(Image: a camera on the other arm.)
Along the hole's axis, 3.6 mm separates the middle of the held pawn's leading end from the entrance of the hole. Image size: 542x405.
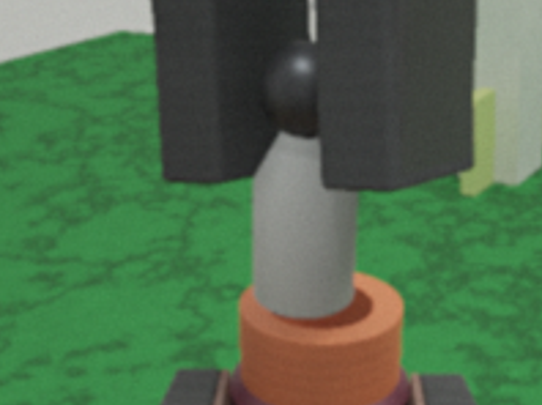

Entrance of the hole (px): [321, 303]
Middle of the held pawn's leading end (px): [303, 294]
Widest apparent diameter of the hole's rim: 106 px
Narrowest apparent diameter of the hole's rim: 49 px
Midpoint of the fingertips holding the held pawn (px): [318, 175]
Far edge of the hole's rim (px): [320, 280]
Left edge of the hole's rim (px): [267, 302]
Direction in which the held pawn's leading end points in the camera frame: [-0.02, 0.92, 0.39]
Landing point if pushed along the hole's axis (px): [303, 320]
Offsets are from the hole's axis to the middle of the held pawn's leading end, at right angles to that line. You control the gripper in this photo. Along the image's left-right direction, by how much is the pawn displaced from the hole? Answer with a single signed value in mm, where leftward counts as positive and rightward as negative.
+2.2 mm
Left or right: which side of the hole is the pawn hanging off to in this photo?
left
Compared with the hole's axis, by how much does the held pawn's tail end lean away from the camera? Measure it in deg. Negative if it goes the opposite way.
-4
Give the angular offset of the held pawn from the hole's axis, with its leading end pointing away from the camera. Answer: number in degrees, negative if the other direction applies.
4
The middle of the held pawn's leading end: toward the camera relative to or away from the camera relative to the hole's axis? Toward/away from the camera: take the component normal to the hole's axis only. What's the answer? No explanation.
Toward
